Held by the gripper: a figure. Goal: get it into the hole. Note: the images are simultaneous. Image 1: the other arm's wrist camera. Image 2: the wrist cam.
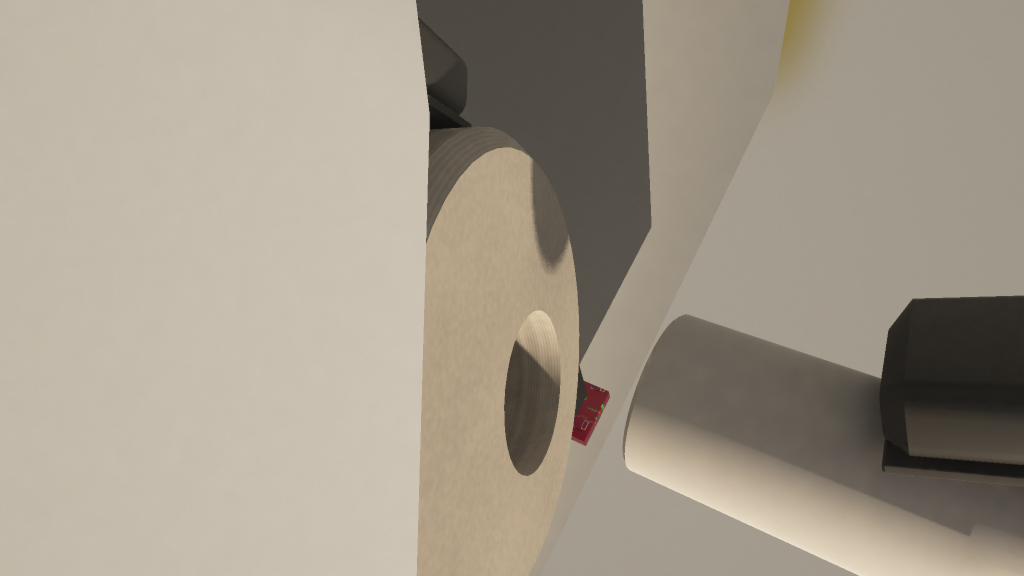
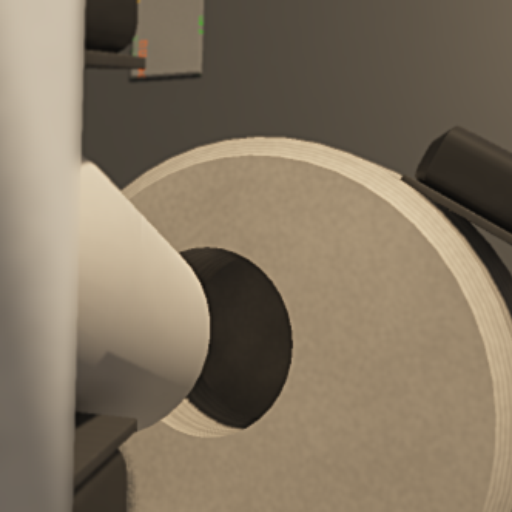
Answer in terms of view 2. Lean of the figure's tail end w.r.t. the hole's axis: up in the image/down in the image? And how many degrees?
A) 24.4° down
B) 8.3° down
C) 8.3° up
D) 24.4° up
C

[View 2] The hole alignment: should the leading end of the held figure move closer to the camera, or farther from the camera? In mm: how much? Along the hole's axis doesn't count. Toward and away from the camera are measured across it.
Closer, 3 mm

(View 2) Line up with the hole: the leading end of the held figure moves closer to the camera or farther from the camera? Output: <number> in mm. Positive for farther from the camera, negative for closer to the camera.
-3

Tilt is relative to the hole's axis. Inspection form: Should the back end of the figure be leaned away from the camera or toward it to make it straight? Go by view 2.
The back end should be leaned 14.8° away from the camera.

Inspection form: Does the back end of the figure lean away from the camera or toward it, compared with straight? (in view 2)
The back end leans 14.8° toward the camera.

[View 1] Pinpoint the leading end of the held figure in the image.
[656, 390]

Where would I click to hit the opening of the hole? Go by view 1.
[535, 391]

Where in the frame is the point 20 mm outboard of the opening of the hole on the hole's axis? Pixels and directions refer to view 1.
[719, 409]

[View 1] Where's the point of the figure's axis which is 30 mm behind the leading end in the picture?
[964, 511]

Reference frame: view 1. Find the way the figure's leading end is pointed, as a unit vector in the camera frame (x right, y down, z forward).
[-0.84, -0.30, 0.46]

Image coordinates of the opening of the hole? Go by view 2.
[205, 340]

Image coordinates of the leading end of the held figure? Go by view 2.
[111, 330]

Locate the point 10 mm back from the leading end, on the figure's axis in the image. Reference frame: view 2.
[81, 314]

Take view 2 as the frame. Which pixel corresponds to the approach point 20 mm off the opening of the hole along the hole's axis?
[108, 350]

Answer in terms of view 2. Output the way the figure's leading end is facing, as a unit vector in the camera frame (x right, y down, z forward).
[0.18, 0.37, 0.91]

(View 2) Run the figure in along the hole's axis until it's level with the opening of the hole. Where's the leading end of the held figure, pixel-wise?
[173, 326]

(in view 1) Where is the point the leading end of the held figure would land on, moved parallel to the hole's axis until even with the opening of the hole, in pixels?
[546, 380]

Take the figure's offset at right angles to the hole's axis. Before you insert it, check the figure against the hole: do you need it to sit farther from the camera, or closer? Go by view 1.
Closer

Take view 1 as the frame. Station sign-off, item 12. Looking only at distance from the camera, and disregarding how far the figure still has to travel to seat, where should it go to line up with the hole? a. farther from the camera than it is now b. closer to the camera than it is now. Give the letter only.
b

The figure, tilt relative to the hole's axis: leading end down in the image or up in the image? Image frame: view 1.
Up

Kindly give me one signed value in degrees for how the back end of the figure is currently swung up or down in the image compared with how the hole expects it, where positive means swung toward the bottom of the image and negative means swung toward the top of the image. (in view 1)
+16.4°

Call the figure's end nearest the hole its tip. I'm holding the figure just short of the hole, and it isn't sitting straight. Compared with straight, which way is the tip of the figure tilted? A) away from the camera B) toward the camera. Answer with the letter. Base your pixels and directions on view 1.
A

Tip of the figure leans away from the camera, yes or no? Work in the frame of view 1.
Yes
